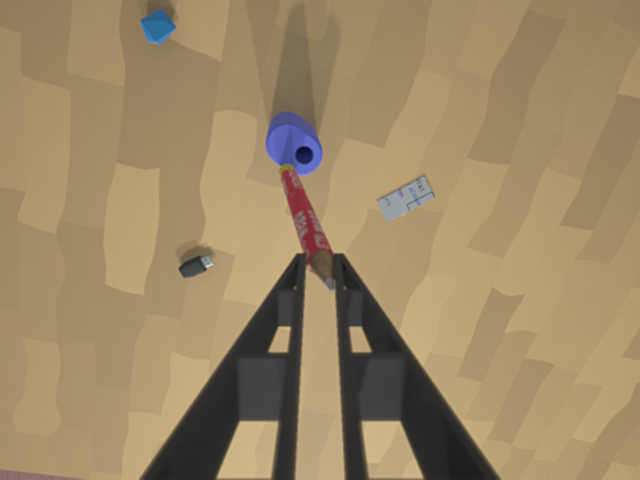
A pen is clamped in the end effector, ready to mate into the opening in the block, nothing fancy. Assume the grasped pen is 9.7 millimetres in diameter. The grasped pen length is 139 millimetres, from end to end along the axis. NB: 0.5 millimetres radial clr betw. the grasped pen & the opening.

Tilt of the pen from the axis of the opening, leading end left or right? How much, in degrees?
Left, 5°

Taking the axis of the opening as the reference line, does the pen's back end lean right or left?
Right

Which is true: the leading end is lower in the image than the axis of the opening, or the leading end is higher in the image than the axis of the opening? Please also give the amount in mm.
Lower, 9.2 mm
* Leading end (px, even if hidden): [287, 171]
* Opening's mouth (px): [304, 155]
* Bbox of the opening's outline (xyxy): [294, 145, 313, 164]
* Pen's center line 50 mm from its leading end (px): [296, 197]
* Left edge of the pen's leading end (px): [280, 172]
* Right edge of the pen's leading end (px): [293, 171]
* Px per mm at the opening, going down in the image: 1.8
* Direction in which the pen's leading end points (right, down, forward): [-0.16, -0.38, 0.91]

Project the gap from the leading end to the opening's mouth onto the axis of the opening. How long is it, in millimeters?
Unclear from nearly end-on: probably 0 to 14 mm. A look from the side would settle it.
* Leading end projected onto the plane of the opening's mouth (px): [287, 171]
